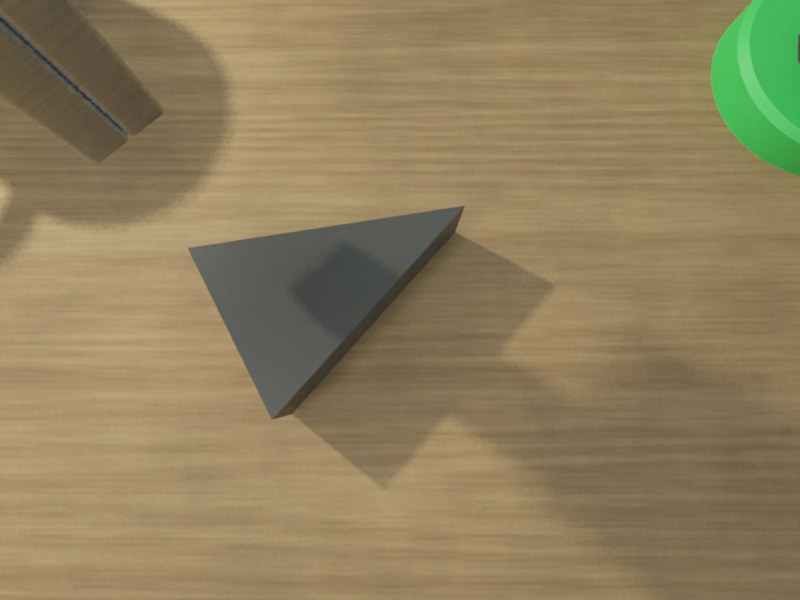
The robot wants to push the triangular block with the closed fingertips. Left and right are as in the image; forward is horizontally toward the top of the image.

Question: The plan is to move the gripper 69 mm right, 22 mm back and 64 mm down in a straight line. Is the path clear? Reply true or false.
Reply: false
